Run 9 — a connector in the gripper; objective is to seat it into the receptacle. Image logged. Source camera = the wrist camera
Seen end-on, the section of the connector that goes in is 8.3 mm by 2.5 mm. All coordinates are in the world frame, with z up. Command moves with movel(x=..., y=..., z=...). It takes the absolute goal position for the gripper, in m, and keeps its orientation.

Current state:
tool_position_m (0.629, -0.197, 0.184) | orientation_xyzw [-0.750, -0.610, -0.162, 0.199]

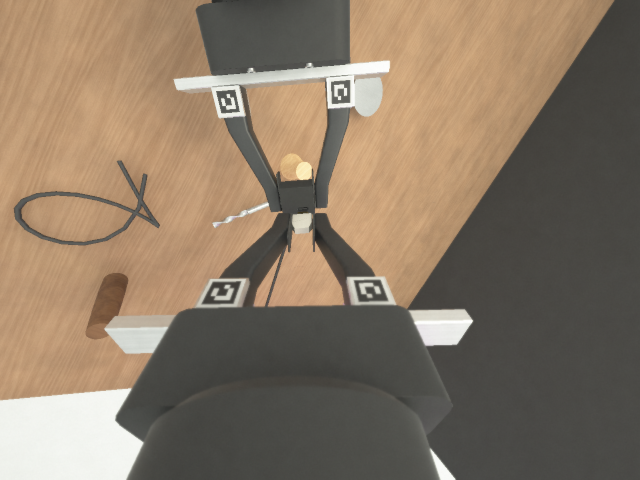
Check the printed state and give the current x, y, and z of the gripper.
(0.629, -0.197, 0.184)
